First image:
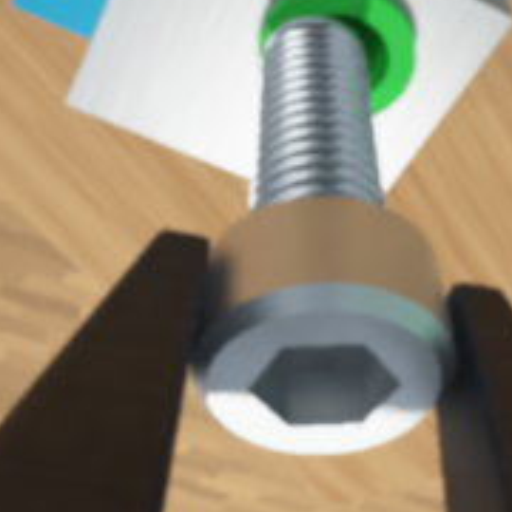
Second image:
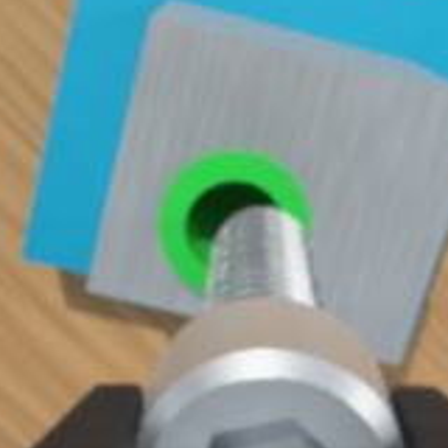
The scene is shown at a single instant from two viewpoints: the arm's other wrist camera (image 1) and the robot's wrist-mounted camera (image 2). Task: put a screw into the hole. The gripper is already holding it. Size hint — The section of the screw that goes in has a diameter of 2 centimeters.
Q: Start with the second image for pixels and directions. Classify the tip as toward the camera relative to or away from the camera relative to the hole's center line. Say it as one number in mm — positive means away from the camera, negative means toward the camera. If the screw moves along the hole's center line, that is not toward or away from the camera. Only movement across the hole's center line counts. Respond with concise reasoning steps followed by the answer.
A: The second image: tip at (261, 251), hole at (234, 228)
The first image: tip at (313, 60), hole at (337, 60)
Let g be the gap along the axis, d the offset away from the second image's camera, and s the offset to the right in the second image
s ≈ 5.0 mm
In the second image it looks 4.8 mm out along the axis: 0.34 g + 0.94 d - 0.04 s = 4.8
In the first image it looks -0.2 mm out along the axis: 0.52 g - 0.84 d - 0.14 s = -0.2
Solving: g = 6.0 mm, d = 3.1 mm
Answer: 3.1

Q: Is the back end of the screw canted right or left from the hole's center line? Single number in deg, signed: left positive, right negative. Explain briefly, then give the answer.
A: Tip at (261, 251)
50 mm back along its center line: (266, 386)
If it were straight, that would be at (279, 387)
The difference has a component of 13.7 px left
At about 7.29 px/mm, that's 13.7 / 7.29 = 1.9 mm
Its back end leans asin(1.9 / 50) = 2° that way, so its tip points right
Answer: 2

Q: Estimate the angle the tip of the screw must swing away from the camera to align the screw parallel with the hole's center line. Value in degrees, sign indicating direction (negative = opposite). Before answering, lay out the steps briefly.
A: If it were straight, the screw would be seen about 22° from end-on
It's seen about 21° from end-on
Its back end leans 22 - 21 = 1° toward the camera, so its tip points away from the camera
Answer: -1
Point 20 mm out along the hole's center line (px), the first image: (337, 120)
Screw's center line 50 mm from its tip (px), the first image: (320, 256)
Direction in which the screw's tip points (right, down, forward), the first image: [-0.05, -0.59, 0.81]
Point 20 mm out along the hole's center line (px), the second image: (236, 266)
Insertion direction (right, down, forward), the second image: [0.00, -0.23, 0.97]
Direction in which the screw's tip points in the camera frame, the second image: [0.04, -0.23, 0.97]
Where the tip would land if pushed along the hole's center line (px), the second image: (260, 240)
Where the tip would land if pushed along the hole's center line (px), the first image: (313, 43)
